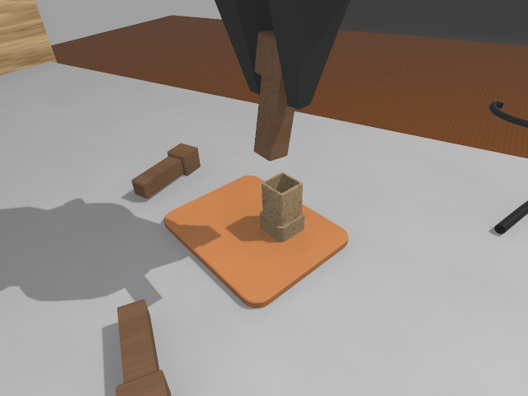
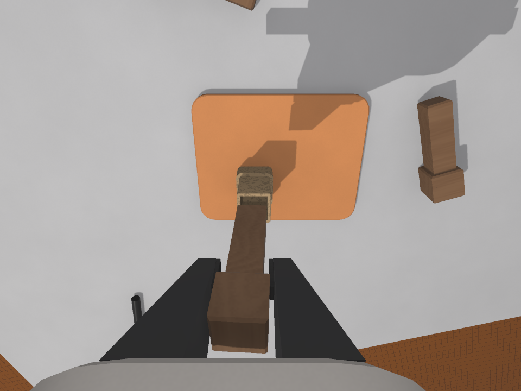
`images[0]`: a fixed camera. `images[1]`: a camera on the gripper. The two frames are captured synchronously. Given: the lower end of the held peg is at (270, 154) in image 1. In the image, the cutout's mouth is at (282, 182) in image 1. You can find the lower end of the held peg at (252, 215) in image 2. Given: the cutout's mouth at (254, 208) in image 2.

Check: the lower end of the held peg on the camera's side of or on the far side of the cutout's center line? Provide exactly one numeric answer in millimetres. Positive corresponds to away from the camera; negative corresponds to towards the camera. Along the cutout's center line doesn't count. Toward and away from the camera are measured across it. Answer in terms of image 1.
-6
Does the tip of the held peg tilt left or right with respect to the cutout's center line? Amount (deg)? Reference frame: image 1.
8° left
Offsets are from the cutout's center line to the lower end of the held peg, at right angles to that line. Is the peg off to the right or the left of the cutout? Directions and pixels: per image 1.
It's off to the left.
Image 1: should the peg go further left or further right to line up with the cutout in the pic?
further right
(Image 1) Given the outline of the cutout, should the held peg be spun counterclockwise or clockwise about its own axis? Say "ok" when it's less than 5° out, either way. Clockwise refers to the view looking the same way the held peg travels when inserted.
ok
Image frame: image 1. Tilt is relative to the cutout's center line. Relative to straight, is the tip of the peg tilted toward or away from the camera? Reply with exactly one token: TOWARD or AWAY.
TOWARD
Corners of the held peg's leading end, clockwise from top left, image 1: (255, 152), (270, 148), (284, 156), (269, 161)
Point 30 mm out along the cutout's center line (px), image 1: (281, 138)
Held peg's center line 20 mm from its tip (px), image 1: (274, 120)
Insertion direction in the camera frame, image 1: [0.03, 0.81, 0.59]
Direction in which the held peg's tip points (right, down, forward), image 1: [-0.11, 0.84, 0.54]
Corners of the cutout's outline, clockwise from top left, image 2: (239, 196), (267, 196), (267, 220), (240, 220)
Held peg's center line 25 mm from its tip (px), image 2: (248, 252)
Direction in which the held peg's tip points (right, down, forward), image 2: [0.05, -0.57, 0.82]
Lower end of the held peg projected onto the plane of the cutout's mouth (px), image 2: (253, 193)
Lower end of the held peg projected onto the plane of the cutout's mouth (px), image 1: (271, 189)
